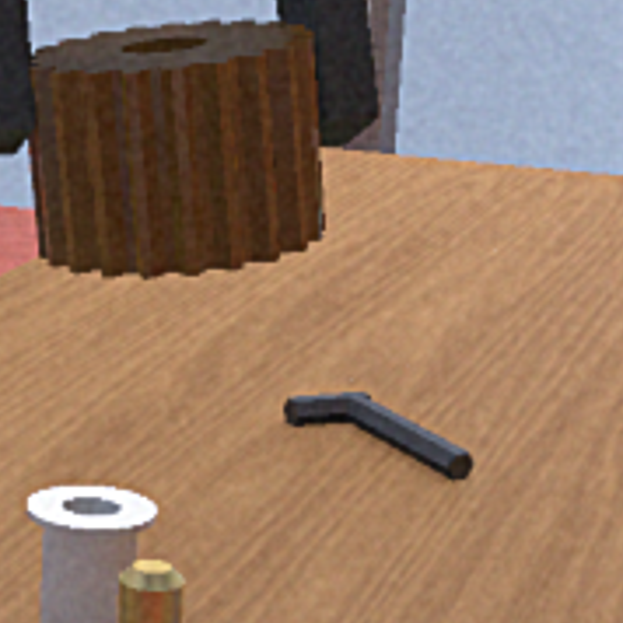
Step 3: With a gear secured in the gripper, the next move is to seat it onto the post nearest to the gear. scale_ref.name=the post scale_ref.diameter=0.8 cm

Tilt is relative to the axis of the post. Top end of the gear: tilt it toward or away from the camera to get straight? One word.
away

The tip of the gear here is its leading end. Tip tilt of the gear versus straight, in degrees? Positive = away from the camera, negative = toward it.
+2°

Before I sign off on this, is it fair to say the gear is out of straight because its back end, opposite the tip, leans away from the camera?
No

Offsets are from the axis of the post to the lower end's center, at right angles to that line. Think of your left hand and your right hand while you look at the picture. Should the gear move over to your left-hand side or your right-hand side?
It should move over to the left-hand side.

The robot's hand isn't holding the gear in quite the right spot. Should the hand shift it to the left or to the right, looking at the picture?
It should shift it to the left.

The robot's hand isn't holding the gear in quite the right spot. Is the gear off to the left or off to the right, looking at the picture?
It's off to the right.

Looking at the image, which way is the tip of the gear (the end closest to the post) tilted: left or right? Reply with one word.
right

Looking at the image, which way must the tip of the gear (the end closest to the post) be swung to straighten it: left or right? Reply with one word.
left

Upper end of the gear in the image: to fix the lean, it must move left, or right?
right
